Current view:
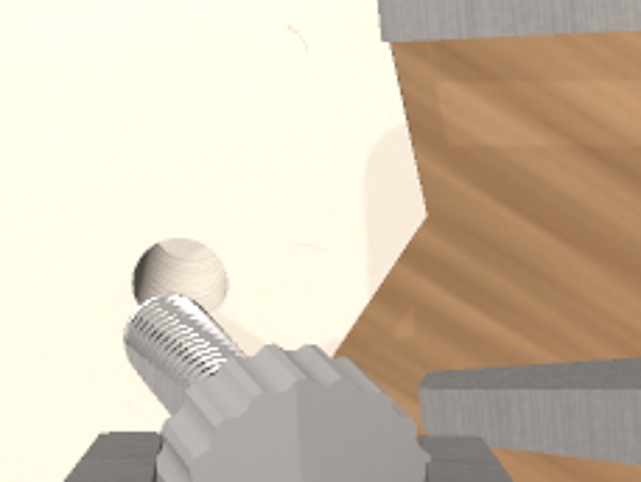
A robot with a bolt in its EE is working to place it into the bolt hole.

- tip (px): [166, 334]
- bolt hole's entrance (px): [180, 283]
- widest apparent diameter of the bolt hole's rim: 96 px
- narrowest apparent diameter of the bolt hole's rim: 90 px
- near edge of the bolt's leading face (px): [173, 292]
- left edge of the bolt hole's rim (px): [132, 275]
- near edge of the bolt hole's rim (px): [188, 238]
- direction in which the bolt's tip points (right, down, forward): [-0.36, -0.26, 0.89]
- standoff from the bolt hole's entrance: 4 mm
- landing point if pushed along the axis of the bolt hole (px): [168, 321]
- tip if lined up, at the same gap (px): [177, 296]
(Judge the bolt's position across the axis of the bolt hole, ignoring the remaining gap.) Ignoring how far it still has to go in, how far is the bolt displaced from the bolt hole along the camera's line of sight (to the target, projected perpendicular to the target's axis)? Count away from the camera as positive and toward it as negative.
+4 mm
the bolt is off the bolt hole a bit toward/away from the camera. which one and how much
away, 4 mm
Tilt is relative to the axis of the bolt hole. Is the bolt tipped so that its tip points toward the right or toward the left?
Its tip points toward the left.
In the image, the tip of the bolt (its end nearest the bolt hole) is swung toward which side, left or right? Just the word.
left
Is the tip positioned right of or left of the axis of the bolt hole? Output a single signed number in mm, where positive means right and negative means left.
0
